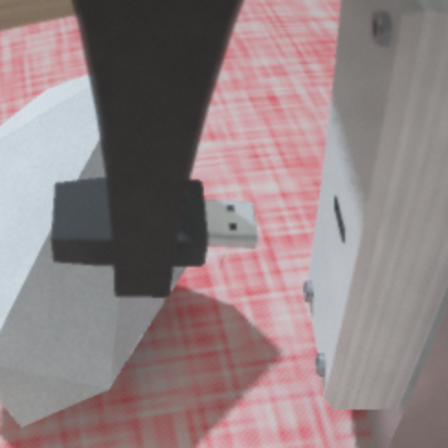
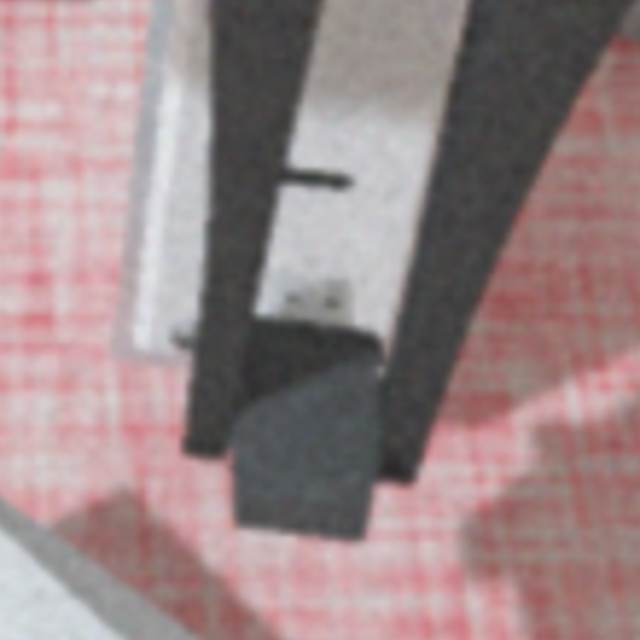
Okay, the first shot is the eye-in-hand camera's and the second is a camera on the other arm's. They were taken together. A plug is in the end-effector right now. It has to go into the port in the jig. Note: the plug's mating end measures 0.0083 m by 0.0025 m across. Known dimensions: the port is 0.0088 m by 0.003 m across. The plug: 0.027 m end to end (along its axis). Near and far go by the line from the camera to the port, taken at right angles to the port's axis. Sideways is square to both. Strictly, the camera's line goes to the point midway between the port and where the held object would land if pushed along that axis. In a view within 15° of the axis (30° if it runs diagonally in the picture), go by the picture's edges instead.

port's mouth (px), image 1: (339, 219)
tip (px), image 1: (254, 224)
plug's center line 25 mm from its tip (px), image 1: (70, 221)
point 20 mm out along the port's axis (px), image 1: (195, 221)
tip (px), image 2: (312, 282)
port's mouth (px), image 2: (308, 178)
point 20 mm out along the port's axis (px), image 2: (298, 352)
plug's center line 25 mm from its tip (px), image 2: (302, 497)
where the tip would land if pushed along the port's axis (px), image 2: (317, 180)
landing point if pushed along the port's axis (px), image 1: (340, 224)

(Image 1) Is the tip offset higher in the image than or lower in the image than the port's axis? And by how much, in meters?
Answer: lower, 0.0008 m

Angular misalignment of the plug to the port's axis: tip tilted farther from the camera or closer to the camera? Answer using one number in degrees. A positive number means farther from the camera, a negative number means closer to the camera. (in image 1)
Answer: 5

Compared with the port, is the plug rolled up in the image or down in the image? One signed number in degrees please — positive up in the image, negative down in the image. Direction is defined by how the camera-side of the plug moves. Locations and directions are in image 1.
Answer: -2

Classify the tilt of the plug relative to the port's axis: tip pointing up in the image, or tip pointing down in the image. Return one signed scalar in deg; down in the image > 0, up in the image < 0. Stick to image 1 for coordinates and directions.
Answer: 5

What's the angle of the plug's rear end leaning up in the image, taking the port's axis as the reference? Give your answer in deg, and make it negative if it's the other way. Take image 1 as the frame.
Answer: 5

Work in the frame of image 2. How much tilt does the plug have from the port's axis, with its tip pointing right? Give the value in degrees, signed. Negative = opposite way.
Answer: -1

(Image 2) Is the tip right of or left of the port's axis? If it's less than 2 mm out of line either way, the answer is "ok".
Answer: ok

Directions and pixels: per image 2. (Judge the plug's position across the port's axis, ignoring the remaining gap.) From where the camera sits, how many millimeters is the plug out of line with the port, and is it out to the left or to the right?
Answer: 0.8 mm, to the right
